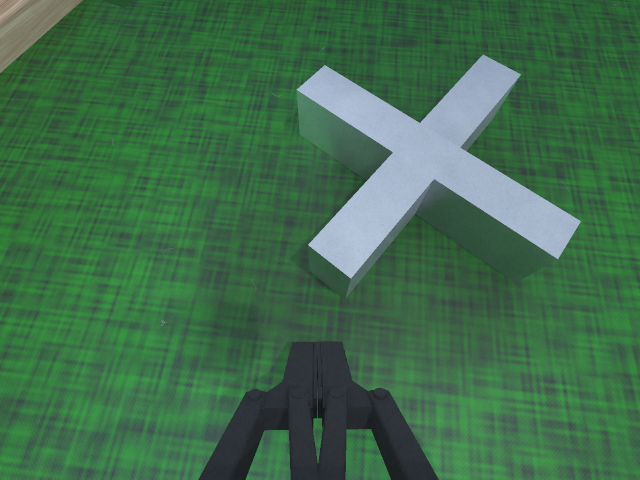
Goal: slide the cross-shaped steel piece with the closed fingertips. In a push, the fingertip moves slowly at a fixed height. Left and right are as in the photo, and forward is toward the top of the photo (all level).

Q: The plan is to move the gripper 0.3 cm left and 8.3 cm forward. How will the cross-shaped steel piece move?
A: It slides, and turns clockwise by about 30° (seen from above).

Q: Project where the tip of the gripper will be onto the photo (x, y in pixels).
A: (312, 190)

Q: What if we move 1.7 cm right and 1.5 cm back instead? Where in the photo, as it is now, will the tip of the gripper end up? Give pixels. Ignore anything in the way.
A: (357, 386)

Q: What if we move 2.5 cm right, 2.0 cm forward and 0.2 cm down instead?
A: (370, 308)
